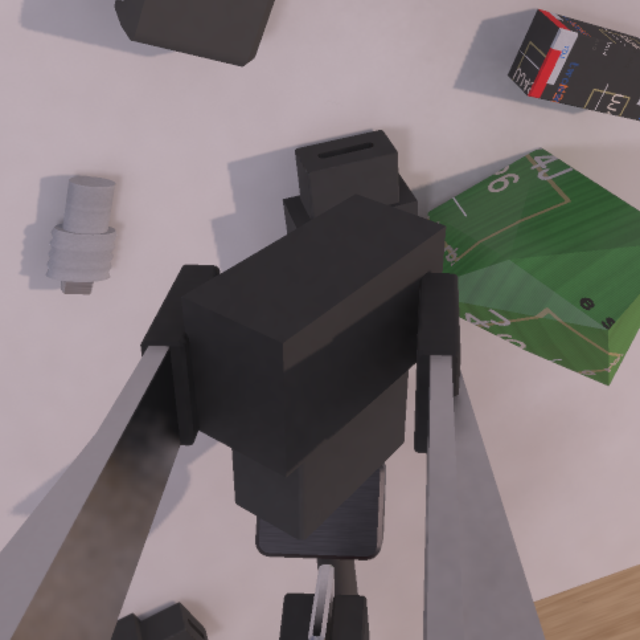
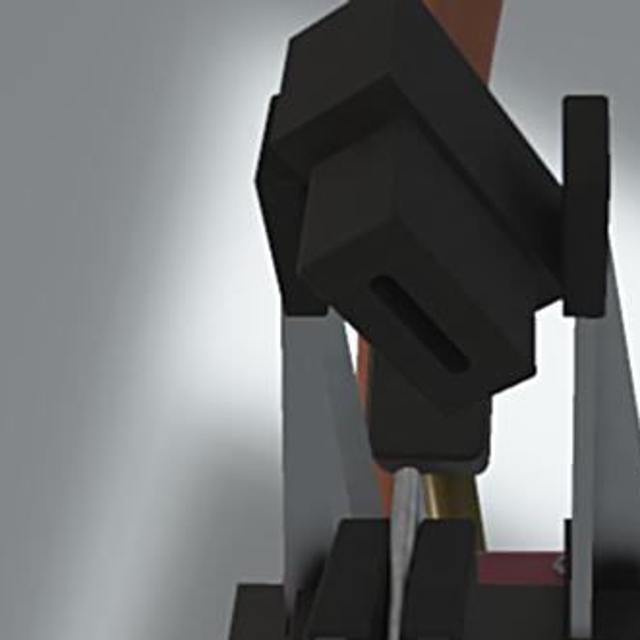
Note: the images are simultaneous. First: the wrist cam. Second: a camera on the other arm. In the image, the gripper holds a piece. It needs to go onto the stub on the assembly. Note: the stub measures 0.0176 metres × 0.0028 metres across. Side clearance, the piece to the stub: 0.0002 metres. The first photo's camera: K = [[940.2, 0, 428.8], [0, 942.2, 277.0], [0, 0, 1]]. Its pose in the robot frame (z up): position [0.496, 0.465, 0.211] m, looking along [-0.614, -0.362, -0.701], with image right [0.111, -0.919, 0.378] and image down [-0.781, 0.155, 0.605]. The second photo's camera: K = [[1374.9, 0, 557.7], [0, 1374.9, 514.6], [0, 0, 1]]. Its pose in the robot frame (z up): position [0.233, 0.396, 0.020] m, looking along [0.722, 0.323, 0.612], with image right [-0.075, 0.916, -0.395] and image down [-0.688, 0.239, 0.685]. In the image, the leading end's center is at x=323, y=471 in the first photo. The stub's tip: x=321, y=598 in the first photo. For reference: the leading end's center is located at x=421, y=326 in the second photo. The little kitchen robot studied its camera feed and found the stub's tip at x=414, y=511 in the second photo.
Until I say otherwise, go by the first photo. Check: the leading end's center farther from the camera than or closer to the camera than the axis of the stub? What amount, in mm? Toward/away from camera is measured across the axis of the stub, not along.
farther, 9 mm

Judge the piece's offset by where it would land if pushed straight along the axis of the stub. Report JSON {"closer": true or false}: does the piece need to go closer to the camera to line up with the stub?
{"closer": true}
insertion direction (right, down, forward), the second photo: [0.00, 0.80, -0.60]
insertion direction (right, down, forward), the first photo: [-0.04, 0.88, 0.47]
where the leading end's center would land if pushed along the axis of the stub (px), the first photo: x=325, y=560
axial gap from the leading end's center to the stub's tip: 21 mm

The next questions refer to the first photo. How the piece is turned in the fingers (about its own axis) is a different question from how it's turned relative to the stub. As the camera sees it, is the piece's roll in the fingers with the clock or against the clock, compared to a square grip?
with the clock

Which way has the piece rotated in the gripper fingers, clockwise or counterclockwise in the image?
Clockwise
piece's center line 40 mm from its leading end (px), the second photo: x=433, y=128
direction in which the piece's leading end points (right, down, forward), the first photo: [-0.06, 0.85, 0.52]

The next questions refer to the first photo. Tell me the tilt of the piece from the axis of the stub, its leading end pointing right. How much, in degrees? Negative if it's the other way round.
-0.9
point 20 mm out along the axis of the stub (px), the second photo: x=424, y=382

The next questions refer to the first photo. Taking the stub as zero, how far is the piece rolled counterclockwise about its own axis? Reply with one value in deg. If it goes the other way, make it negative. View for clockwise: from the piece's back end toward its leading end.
-31.7

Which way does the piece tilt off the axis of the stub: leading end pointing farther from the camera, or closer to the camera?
farther

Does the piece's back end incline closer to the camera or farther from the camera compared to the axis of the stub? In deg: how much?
closer, 3.5°
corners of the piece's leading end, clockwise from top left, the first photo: x=232, y=503, x=341, y=410, x=406, y=441, x=302, y=543
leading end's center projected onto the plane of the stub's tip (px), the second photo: x=410, y=462

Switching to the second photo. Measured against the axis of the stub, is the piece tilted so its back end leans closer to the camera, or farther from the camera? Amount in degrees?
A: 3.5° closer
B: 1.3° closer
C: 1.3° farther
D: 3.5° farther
D

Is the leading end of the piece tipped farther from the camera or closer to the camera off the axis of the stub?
closer
